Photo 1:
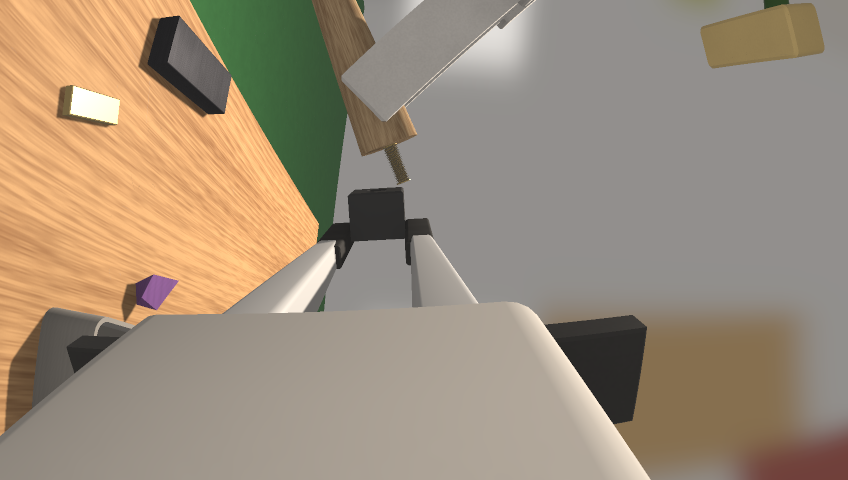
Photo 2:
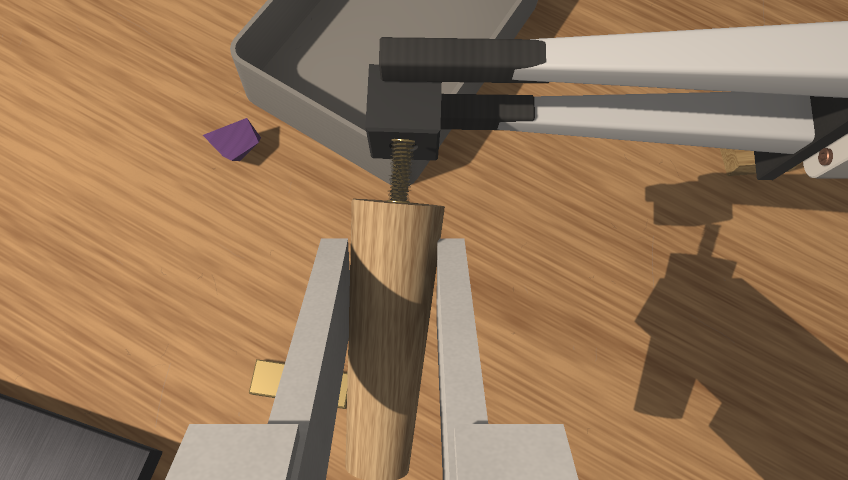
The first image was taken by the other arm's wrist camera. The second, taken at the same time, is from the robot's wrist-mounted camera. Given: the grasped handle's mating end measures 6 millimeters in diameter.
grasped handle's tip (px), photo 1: [403, 182]
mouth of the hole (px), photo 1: [377, 190]
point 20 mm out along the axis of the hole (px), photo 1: [374, 138]
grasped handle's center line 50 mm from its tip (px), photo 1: [357, 63]
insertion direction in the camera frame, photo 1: [0.05, 0.98, 0.19]
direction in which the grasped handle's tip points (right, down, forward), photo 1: [0.36, 0.92, 0.14]
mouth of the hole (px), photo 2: [403, 146]
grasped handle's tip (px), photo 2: [403, 139]
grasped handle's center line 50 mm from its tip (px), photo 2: [387, 341]
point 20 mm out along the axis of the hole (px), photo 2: [400, 220]
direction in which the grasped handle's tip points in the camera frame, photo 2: [0.08, -0.99, -0.07]
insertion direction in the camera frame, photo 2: [0.03, -0.97, 0.24]
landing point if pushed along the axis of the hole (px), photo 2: [403, 130]
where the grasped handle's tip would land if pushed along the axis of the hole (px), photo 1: [404, 188]
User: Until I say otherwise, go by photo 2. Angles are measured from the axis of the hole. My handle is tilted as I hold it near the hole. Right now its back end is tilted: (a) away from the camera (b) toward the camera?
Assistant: a
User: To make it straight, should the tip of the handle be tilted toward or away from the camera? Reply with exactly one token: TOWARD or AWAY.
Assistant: AWAY
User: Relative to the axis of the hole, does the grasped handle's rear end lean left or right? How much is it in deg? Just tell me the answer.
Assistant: left, 2°
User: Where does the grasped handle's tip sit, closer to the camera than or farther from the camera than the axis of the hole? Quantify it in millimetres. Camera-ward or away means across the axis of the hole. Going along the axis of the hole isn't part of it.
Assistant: closer, 10.4 mm
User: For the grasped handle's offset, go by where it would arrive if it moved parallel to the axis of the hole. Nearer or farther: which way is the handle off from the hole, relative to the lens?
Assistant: Nearer
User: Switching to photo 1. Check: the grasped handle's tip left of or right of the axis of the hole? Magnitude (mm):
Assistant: right, 10.4 mm
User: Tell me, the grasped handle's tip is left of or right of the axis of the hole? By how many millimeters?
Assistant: right, 10.4 mm
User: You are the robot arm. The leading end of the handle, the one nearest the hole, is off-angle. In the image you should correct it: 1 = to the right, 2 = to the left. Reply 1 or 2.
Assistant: 2
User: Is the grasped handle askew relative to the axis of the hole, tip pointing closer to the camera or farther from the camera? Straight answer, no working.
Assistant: closer
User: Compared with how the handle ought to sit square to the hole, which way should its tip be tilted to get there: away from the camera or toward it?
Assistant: Away from the camera
